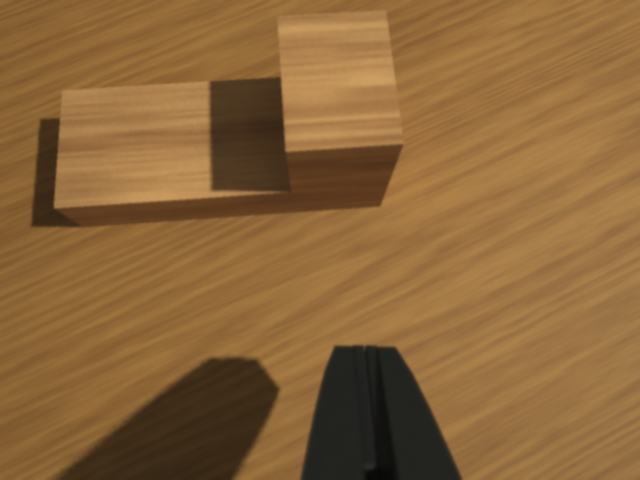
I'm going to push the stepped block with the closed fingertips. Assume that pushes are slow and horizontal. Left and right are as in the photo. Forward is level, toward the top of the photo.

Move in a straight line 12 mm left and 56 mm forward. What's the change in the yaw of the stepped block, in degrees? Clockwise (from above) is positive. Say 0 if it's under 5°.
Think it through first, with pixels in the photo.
The push goes from [363, 364] to [310, 129].
In the photo, it goes mostly up.
The center of mass is at [255, 138]. Projected to the push's height, it's at [246, 102].
The push's line passes right of the center of mass.
Pushing up, right of the center of mass, turns it counterclockwise.
Answer: -10

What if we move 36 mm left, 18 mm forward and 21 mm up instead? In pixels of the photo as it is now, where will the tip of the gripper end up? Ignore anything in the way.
[175, 263]

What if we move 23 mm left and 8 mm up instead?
[251, 363]
